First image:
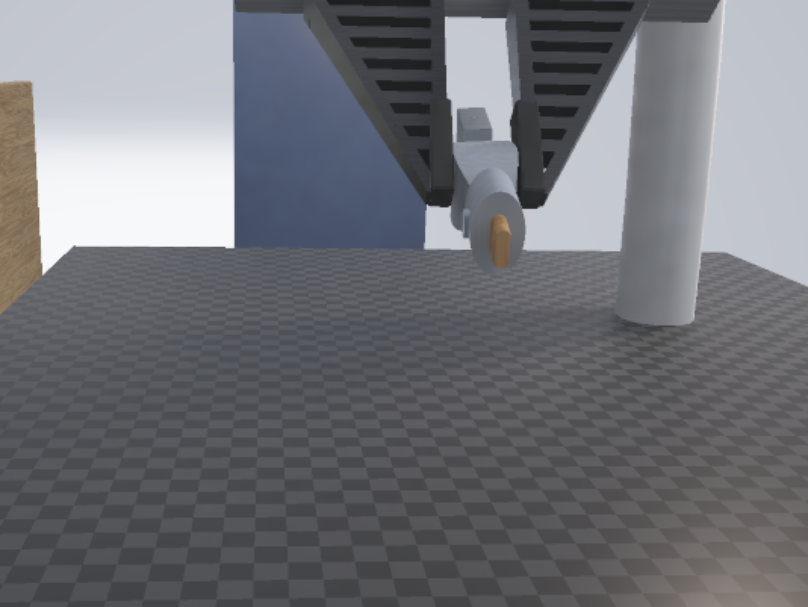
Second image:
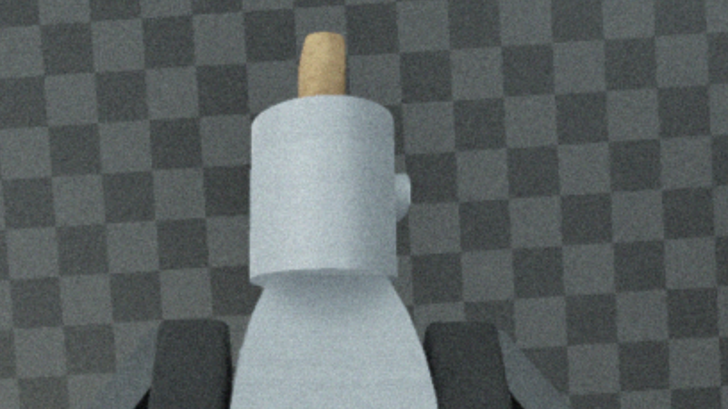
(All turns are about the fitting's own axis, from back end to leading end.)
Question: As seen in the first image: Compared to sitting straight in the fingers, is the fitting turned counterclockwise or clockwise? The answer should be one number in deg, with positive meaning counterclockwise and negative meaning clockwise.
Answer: 4

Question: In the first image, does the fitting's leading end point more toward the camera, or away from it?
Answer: toward
